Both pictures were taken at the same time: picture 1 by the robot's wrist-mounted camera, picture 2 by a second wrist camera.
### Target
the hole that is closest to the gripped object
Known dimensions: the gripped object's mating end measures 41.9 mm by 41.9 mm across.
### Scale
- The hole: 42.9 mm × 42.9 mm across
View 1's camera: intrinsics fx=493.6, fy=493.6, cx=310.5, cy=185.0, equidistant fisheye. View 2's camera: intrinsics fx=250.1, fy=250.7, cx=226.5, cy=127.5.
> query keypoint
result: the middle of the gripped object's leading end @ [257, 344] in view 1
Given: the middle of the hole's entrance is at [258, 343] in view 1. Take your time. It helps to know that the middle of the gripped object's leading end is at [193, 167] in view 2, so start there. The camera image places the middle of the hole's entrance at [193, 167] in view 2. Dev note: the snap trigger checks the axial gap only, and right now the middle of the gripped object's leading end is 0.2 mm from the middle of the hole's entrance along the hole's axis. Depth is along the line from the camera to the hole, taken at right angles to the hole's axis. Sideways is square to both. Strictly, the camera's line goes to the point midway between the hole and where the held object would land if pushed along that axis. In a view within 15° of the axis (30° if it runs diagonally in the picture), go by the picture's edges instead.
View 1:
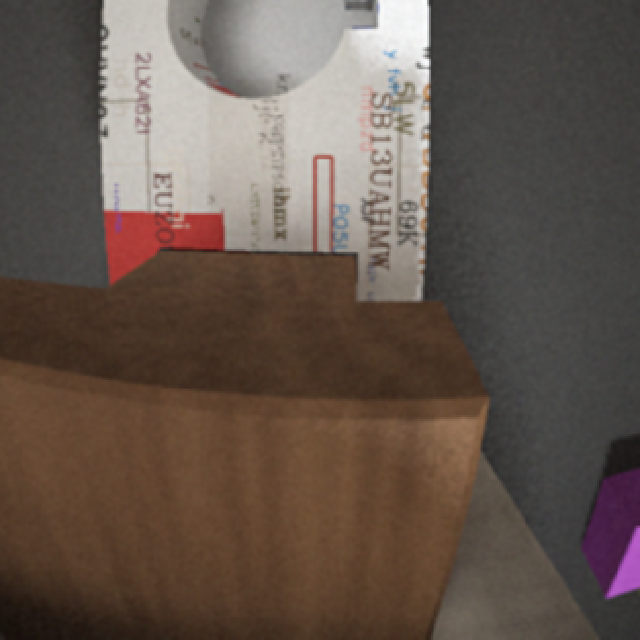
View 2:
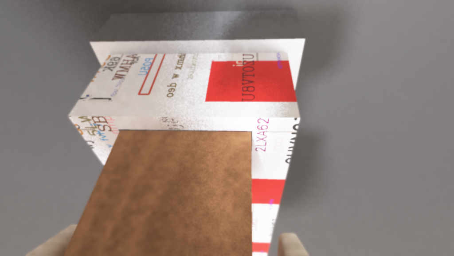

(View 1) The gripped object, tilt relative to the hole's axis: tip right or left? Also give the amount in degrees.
0.0°
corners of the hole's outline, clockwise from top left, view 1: [159, 246], [358, 252], [352, 426], [175, 413]
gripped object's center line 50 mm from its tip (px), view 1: [193, 496]
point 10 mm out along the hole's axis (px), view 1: [249, 363]
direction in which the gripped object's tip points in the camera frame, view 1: [0.07, -0.12, 0.99]
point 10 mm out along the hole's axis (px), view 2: [189, 191]
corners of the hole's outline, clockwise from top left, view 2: [118, 129], [252, 130], [249, 195], [153, 193]
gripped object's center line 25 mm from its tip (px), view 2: [182, 236]
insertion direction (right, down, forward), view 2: [0.06, -0.74, 0.67]
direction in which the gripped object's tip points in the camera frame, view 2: [0.06, -0.74, 0.67]
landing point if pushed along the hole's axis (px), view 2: [194, 167]
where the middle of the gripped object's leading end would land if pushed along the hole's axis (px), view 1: [257, 344]
